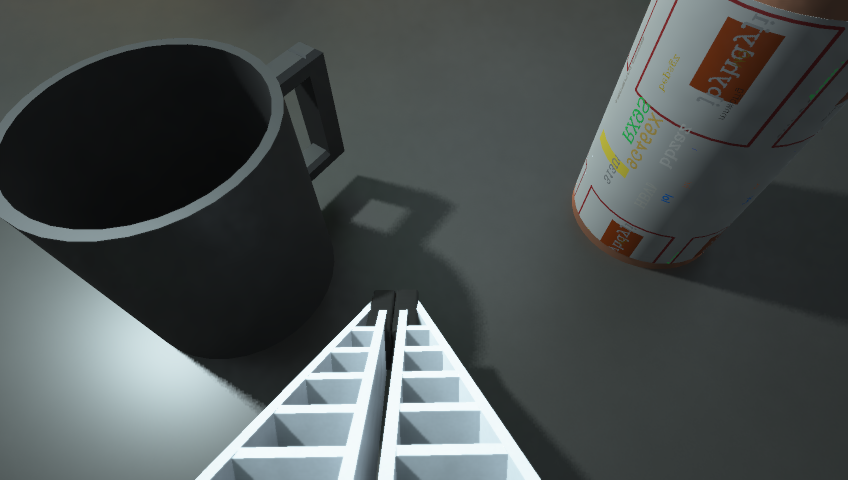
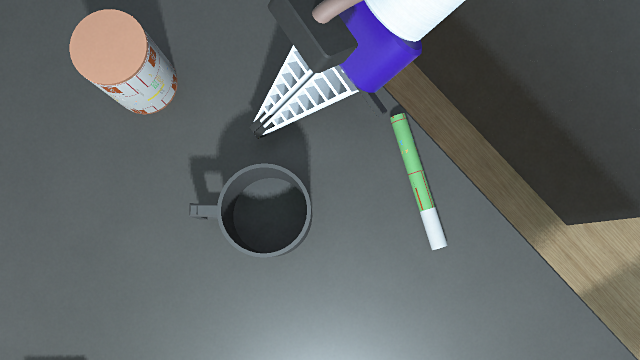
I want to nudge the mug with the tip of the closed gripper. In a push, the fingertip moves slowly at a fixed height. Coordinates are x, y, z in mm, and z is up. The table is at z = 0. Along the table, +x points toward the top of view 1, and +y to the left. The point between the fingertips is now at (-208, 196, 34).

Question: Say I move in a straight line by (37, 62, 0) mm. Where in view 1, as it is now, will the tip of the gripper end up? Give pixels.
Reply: (241, 222)

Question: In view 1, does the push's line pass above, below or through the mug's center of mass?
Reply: Through it

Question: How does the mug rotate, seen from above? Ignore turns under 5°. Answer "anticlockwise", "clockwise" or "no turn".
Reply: no turn

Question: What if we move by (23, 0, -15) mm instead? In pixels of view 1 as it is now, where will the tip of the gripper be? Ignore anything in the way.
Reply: (400, 271)

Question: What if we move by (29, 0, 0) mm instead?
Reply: (399, 236)

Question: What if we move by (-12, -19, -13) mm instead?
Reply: (450, 355)
